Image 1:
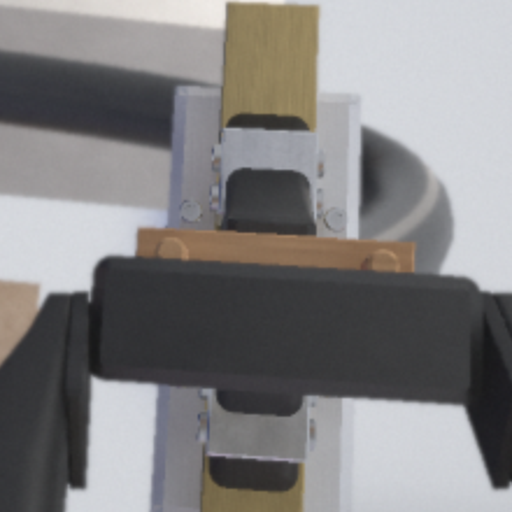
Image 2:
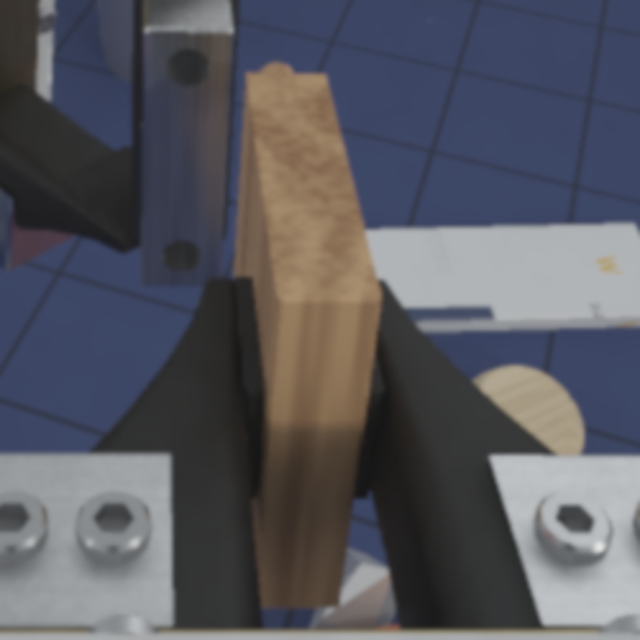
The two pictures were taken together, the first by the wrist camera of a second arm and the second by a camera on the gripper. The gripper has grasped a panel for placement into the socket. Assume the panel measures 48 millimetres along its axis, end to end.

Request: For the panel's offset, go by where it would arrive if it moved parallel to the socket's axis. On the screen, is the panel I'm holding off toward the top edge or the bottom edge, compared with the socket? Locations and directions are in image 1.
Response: top

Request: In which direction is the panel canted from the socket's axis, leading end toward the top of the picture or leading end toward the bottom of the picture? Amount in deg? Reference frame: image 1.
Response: 0.0°

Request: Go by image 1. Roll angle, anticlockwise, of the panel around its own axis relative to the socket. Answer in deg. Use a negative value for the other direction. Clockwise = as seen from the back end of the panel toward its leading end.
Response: 0.0

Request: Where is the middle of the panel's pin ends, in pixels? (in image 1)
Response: [276, 258]

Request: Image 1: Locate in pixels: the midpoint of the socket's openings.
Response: [272, 336]

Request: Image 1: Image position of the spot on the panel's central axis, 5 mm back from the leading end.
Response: [274, 262]

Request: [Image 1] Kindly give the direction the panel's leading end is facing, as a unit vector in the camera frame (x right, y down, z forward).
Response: [-0.07, -0.23, -0.97]

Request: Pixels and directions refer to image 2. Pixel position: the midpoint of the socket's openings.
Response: [184, 166]

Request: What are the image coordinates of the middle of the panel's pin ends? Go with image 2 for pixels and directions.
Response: [268, 175]

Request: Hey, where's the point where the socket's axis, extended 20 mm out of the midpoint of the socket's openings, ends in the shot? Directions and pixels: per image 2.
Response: [188, 263]

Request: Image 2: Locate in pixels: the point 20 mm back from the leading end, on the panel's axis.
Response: [282, 275]

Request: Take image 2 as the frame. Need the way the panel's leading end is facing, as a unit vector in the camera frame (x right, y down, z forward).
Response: [-0.02, -0.48, 0.88]

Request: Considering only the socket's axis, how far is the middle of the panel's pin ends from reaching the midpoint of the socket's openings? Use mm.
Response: 2.4 mm

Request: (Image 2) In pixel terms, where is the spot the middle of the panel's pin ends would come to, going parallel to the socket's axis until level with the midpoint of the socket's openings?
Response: [266, 165]

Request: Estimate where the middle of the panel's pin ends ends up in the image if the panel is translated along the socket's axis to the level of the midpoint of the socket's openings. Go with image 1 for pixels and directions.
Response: [277, 257]
